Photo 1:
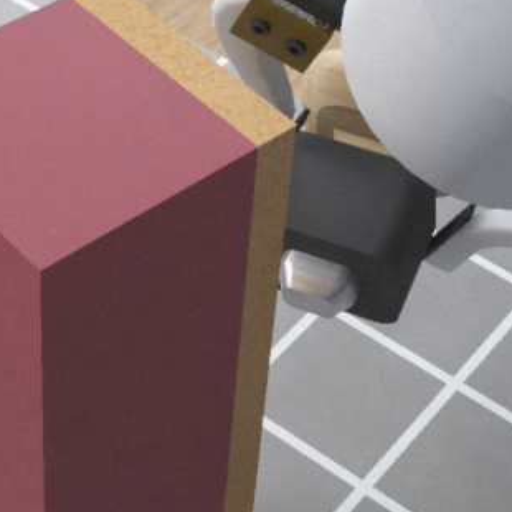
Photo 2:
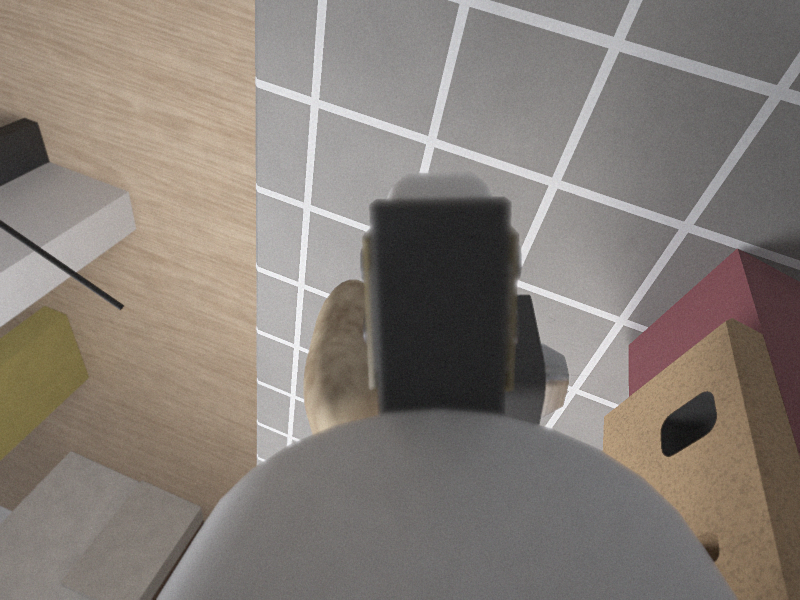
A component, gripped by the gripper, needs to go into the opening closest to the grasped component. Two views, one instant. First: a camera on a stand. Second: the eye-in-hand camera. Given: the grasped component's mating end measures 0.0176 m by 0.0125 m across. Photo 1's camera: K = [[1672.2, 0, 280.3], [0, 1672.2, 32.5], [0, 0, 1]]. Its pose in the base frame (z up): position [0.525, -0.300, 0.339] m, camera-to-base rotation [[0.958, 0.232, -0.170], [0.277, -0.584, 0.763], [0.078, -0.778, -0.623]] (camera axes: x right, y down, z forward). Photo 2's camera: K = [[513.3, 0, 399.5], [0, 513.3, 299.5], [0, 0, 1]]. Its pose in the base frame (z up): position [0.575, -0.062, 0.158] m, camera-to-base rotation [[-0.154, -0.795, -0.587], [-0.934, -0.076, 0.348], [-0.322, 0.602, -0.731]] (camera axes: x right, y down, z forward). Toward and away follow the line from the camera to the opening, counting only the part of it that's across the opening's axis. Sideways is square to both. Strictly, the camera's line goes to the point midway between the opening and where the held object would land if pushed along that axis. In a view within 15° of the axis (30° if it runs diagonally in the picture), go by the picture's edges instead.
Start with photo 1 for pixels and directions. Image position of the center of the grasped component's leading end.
(307, 302)

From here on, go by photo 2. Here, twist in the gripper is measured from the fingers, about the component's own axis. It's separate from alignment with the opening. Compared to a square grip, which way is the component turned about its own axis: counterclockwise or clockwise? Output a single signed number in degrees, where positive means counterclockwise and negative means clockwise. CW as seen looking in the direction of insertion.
-25

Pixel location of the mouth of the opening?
(686, 424)

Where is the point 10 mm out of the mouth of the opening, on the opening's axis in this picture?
(649, 404)

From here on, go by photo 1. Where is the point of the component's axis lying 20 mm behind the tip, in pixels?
(341, 228)

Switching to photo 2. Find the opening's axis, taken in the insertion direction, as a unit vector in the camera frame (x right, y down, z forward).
[0.88, 0.47, 0.00]

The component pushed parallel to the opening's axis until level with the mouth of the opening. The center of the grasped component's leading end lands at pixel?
(678, 443)

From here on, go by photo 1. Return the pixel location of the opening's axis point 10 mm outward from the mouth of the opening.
(243, 372)

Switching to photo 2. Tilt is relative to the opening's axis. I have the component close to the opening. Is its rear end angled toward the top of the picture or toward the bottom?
Bottom

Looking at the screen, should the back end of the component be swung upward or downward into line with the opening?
upward

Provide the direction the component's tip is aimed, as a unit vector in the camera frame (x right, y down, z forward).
[1.00, -0.01, -0.08]

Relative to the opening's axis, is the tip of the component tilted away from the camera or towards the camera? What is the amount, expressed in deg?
4° towards

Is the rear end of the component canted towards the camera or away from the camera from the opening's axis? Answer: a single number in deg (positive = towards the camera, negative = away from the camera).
-4

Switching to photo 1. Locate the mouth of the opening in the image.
(207, 396)

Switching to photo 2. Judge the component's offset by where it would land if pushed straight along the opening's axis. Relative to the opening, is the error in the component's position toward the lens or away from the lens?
Toward the lens

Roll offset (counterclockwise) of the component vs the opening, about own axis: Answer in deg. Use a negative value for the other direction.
+1

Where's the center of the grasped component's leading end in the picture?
(562, 381)

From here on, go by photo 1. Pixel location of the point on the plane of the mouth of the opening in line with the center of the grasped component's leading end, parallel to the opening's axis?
(198, 374)

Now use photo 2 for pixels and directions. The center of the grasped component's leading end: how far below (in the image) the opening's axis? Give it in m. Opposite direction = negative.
+0.0050

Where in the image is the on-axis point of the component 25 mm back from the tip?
(456, 380)
